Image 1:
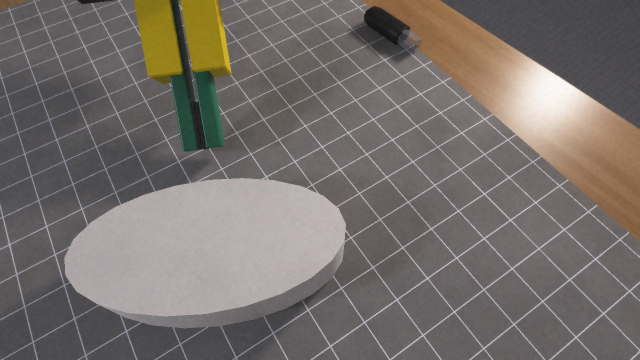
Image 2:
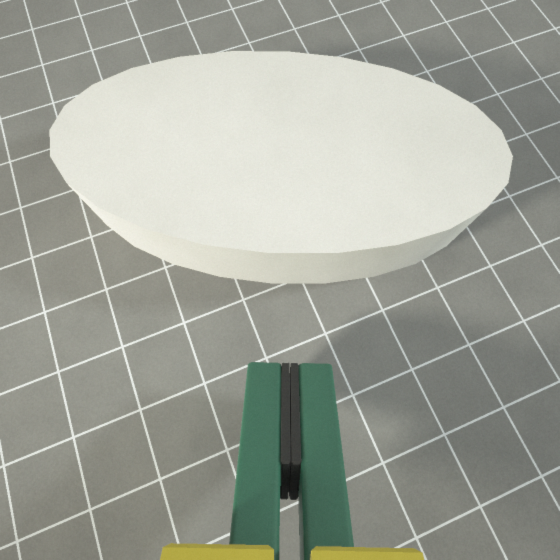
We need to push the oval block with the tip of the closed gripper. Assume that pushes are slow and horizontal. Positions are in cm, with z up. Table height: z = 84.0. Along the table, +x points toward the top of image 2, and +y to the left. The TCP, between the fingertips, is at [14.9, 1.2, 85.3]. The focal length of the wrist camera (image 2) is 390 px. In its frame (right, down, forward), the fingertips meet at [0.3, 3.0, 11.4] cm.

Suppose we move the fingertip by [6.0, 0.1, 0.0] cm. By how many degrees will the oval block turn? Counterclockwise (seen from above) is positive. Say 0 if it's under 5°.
0
